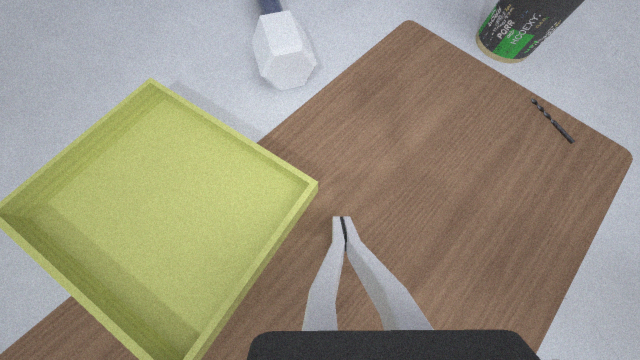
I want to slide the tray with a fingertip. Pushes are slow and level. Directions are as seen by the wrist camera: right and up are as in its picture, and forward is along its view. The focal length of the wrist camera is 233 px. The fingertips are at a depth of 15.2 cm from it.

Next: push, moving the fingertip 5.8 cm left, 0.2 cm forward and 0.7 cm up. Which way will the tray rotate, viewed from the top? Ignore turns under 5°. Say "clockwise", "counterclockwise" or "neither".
neither

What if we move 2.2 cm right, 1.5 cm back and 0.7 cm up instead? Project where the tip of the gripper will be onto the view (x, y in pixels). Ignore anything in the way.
(381, 218)
